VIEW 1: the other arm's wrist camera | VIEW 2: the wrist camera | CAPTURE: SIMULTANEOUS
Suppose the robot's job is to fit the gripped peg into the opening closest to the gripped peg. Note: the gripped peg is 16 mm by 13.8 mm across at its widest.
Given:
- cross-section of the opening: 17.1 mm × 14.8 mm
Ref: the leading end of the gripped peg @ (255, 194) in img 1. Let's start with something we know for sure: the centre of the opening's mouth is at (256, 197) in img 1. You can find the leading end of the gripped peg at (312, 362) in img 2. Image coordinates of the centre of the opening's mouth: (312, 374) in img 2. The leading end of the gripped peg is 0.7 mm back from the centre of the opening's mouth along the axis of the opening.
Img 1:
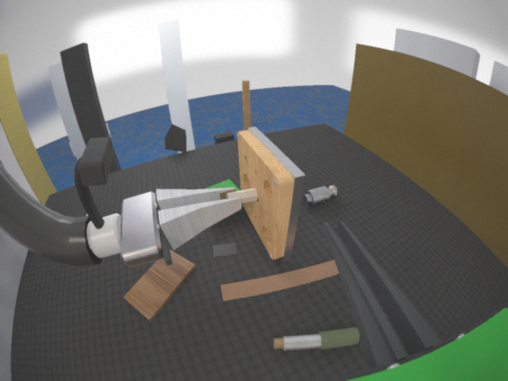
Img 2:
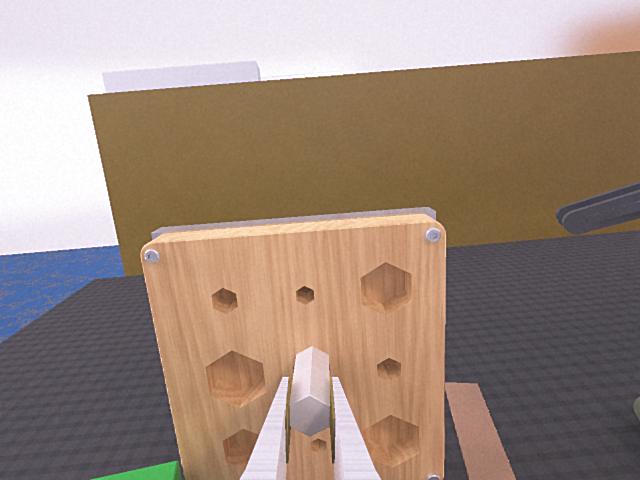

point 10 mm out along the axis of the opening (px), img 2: (312, 389)
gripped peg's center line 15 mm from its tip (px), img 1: (244, 196)
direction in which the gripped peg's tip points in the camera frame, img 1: [0.93, -0.17, 0.31]
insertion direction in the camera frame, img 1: [0.93, -0.24, 0.28]
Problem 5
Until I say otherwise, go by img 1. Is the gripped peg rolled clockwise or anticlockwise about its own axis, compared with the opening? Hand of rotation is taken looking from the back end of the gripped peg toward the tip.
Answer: clockwise
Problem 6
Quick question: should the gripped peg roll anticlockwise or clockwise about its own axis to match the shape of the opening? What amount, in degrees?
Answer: anticlockwise, 5 degrees
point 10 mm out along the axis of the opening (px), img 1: (248, 199)
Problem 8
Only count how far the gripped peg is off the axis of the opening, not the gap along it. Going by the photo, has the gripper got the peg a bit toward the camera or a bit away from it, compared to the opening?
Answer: A bit toward the camera, 4.8 mm.
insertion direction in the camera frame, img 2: [0.01, -0.24, 0.97]
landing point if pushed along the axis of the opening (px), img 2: (312, 361)
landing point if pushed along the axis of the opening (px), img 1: (256, 194)
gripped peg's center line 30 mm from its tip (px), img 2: (310, 406)
